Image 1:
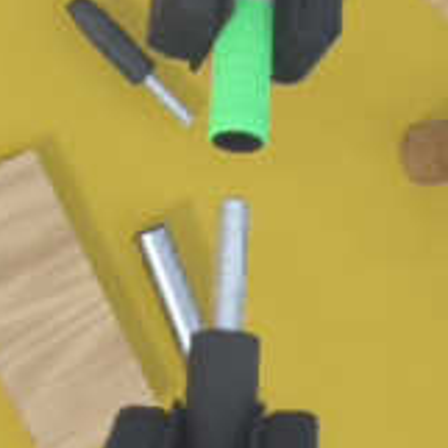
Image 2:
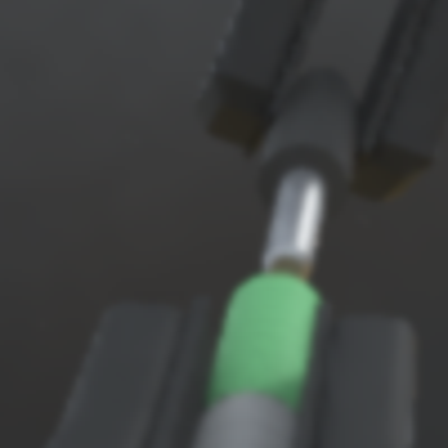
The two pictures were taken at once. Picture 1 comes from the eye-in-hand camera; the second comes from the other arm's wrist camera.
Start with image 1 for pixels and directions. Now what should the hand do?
It's lined up and straight, so slide it straight in.

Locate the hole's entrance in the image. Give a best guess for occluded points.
(237, 141)

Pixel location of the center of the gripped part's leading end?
(233, 200)

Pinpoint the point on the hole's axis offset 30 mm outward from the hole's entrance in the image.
(223, 369)

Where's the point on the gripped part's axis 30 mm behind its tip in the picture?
(219, 436)

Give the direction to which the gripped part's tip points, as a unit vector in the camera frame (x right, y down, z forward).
[0.01, -0.96, 0.29]

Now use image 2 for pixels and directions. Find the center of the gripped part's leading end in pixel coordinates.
(286, 269)

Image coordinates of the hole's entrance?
(276, 314)

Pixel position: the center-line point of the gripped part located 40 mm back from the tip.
(320, 104)

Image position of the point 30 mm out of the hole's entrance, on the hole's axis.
(305, 171)

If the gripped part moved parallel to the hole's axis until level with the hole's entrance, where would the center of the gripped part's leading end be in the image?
(277, 313)

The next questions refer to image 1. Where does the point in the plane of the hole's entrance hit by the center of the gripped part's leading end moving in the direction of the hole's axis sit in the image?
(237, 141)
